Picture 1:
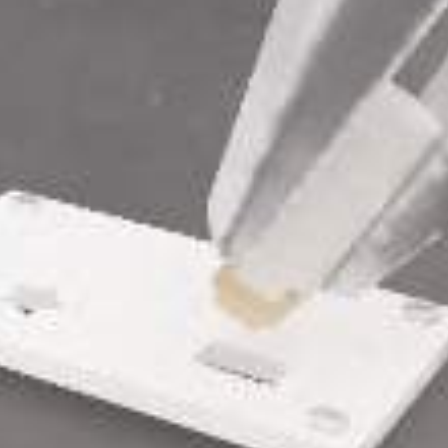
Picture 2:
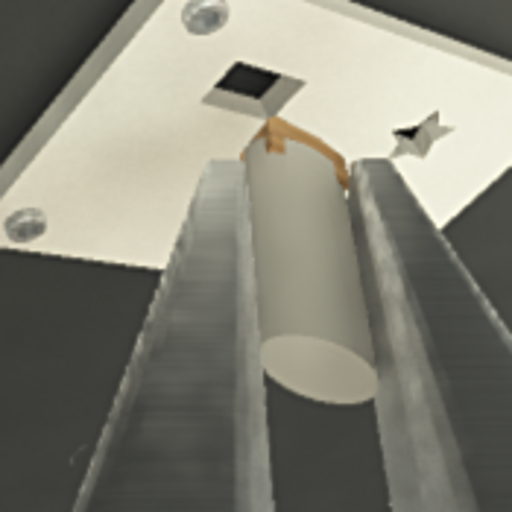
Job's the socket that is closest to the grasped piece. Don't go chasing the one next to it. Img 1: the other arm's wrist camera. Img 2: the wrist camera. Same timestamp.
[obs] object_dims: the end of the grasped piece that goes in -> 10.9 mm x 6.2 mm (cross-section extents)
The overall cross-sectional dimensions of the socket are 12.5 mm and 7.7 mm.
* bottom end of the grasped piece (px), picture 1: [237, 311]
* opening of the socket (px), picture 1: [241, 363]
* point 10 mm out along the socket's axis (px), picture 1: [251, 299]
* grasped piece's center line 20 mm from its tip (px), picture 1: [315, 207]
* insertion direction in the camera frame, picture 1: [-0.01, 0.88, 0.48]
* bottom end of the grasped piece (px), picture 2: [289, 137]
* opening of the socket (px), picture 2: [253, 92]
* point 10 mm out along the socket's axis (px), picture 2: [283, 152]
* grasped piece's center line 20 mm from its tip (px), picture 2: [303, 245]
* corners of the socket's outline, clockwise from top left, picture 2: [236, 60], [307, 81], [270, 121], [198, 102]
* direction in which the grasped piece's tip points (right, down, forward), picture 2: [-0.02, -0.56, 0.83]
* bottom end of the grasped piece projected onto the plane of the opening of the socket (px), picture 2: [265, 89]
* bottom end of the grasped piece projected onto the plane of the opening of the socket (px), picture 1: [229, 362]
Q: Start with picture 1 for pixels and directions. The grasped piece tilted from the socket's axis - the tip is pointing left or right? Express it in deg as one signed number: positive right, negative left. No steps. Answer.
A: -23
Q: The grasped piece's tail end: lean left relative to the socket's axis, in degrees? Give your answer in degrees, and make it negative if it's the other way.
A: -23
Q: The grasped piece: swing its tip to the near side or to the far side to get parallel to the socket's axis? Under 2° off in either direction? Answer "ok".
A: near side
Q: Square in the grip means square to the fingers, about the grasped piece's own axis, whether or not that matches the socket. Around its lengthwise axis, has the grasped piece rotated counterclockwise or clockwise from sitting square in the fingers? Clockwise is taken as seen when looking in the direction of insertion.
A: clockwise
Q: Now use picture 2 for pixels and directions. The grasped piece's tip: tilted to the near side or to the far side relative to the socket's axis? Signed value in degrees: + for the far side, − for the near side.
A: 22
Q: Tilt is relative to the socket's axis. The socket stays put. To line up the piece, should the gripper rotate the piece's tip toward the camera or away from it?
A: Rotate the tip 22° toward the camera.
